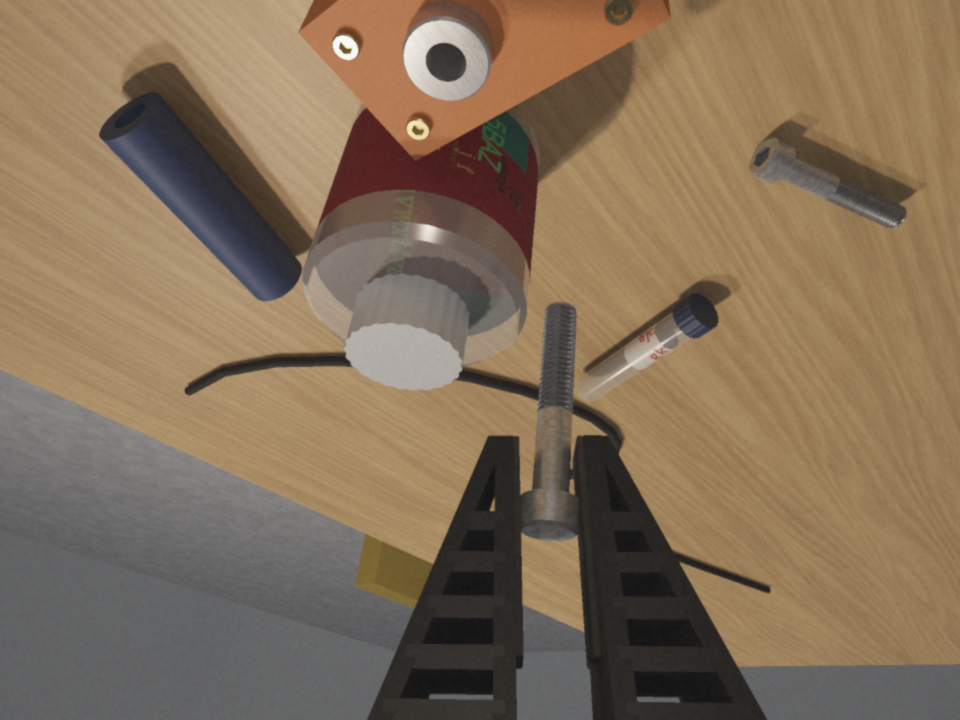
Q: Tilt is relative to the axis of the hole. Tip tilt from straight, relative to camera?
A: 3° toward the camera.
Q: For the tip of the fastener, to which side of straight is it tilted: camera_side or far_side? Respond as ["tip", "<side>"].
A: ["tip", "camera_side"]
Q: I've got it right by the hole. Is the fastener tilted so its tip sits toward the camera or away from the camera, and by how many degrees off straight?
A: Tip toward the camera, 3°
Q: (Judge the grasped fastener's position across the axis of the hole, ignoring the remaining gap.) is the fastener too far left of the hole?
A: no
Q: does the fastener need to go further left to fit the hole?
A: yes
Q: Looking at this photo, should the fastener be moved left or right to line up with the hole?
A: It should be moved left.
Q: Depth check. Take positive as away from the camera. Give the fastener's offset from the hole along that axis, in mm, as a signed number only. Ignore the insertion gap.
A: +35.6
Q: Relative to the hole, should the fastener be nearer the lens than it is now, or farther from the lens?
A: Nearer
